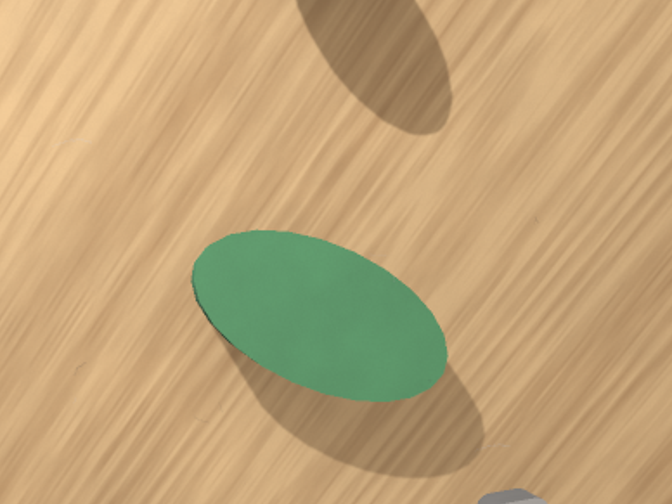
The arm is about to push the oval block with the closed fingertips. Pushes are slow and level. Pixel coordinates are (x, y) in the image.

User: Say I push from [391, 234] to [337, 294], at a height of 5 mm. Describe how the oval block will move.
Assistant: It slides along with almost no turn.
